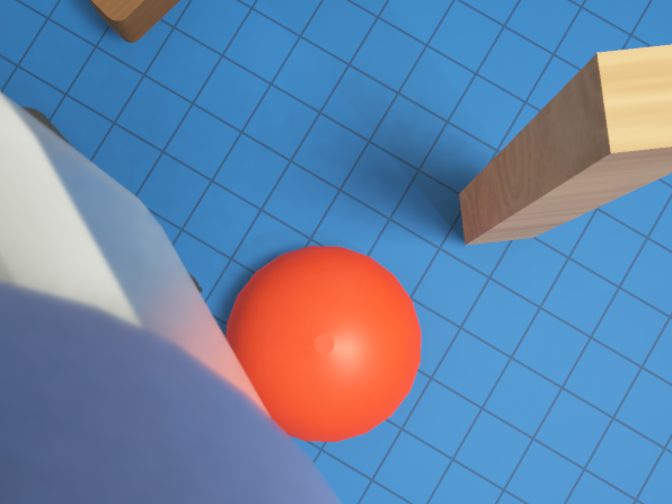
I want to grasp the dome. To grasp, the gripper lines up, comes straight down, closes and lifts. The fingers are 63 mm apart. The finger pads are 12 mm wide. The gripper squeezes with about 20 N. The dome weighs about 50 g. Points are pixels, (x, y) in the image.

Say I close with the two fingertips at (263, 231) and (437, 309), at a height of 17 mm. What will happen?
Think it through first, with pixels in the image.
Way in: clear.
The fingers overlap it by 11 mm from their tips.
They meet a corner or a slope.
That's too steep for friction to hold.
Answer: It slips out of the fingers as they lift.
